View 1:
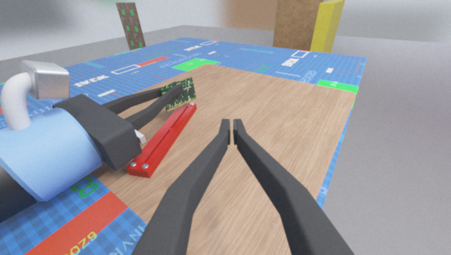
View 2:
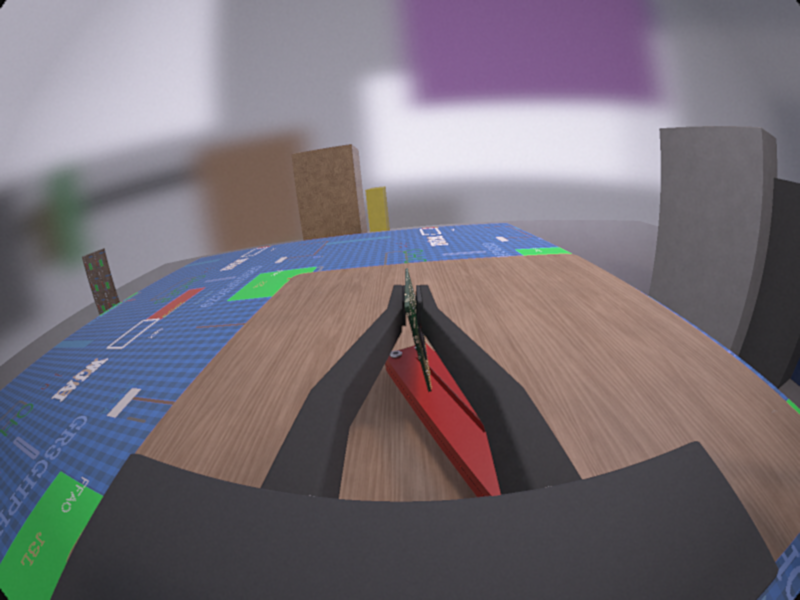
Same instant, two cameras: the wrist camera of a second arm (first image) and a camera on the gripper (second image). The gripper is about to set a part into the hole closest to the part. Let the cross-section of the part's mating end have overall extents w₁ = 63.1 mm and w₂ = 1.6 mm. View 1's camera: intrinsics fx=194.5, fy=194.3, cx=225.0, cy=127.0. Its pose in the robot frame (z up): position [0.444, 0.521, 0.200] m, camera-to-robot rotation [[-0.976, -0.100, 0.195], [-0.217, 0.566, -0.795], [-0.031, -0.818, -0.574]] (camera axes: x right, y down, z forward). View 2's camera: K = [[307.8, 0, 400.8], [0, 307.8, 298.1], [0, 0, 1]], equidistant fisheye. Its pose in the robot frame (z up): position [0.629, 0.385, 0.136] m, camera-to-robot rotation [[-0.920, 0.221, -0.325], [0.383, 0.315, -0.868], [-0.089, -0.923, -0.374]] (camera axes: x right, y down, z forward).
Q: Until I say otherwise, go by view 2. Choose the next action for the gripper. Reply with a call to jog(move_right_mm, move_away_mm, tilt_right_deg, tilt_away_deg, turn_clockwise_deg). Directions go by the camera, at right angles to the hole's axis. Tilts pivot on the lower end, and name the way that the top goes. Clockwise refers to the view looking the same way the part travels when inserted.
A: jog(9.5, -15.1, 10, -4, -23)
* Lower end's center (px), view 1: [182, 105]
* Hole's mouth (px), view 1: [180, 116]
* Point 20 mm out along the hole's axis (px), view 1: [177, 104]
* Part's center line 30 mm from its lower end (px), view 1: [178, 86]
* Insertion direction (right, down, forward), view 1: [0.03, 0.82, 0.57]
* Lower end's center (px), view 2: [425, 355]
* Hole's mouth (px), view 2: [446, 388]
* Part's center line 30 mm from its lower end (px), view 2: [410, 299]
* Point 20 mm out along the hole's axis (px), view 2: [446, 352]
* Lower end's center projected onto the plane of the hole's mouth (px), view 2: [426, 370]
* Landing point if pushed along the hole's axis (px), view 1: [183, 110]
